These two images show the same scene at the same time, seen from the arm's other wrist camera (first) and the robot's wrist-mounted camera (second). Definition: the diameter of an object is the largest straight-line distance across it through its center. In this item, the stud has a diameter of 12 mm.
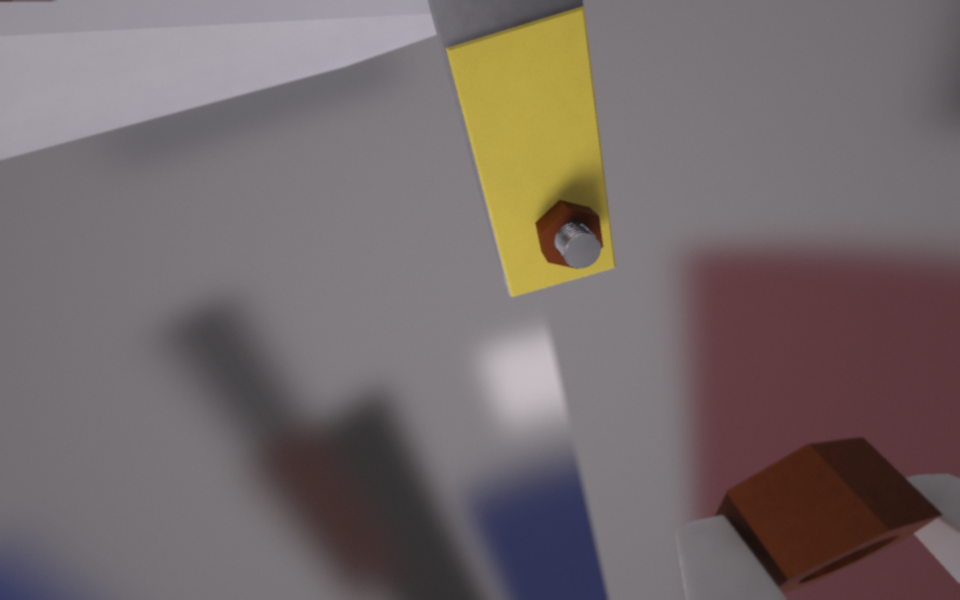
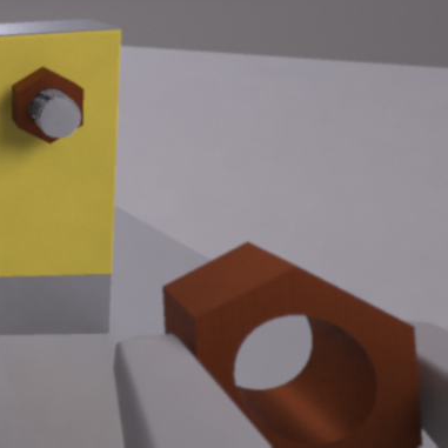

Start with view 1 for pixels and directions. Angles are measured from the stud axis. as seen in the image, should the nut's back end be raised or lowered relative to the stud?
it should be raised.

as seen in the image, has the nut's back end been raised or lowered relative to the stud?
it's been lowered.

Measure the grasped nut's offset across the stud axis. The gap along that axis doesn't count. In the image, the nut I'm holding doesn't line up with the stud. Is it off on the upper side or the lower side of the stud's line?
upper

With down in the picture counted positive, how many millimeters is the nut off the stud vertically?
-2.0 mm

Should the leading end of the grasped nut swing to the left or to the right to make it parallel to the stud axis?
right

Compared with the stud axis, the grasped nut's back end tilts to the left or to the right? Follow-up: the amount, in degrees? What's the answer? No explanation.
10° right
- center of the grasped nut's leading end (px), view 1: [781, 479]
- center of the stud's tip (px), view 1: [583, 252]
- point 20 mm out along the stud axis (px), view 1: [606, 280]
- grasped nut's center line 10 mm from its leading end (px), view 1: [846, 558]
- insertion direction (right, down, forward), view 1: [-0.11, -0.48, 0.87]
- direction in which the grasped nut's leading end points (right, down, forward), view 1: [-0.28, -0.65, 0.71]
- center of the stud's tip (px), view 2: [60, 118]
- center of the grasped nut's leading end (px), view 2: [251, 335]
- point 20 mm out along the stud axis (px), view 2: [82, 141]
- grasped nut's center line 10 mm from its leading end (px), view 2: [303, 378]
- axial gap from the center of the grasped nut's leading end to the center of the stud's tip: 85.8 mm
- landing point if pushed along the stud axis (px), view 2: [58, 125]
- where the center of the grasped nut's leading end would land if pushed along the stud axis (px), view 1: [583, 246]
